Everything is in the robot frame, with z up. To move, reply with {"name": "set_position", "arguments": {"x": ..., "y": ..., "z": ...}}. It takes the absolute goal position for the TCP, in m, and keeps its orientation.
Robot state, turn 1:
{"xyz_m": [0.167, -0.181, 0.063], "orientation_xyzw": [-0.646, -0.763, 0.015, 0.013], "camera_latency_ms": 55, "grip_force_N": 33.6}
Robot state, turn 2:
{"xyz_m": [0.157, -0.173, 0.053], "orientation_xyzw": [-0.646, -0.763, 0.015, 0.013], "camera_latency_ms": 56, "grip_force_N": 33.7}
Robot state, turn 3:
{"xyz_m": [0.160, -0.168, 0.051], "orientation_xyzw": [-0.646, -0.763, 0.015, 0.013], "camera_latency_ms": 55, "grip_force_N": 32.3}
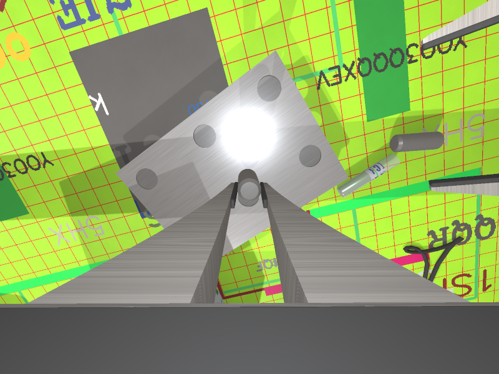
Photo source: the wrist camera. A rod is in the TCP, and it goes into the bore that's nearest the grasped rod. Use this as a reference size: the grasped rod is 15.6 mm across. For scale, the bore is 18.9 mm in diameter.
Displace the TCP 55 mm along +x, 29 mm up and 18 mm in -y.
{"name": "set_position", "arguments": {"x": 0.215, "y": -0.186, "z": 0.080}}
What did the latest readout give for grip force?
32.3 N
